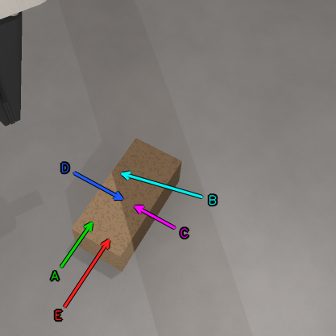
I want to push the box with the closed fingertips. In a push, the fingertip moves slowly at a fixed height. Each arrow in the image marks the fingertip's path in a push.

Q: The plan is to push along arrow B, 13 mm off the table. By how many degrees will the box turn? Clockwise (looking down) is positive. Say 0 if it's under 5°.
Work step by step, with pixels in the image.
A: The push goes from [201, 196] to [122, 173].
In the image, it goes mostly left.
The center of mass is at [129, 203].
The push's line passes above the center of mass.
Pushing left, above the center of mass, turns it counterclockwise.
Answer: -50
